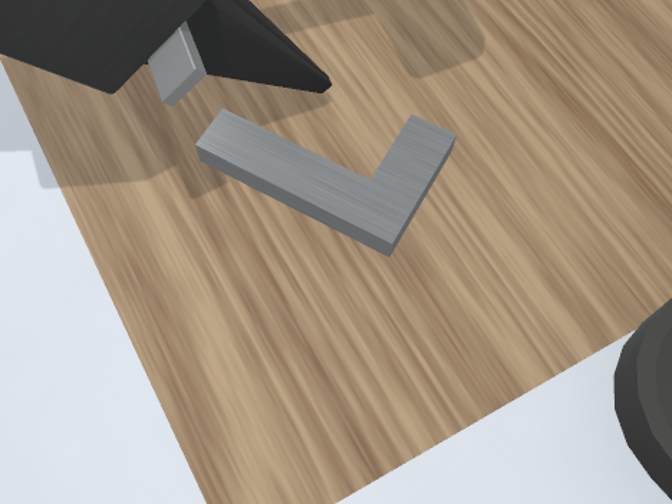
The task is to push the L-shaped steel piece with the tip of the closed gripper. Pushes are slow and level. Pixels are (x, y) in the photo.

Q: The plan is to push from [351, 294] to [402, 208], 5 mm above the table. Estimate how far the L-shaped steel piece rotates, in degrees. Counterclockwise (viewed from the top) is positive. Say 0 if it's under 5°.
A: 20
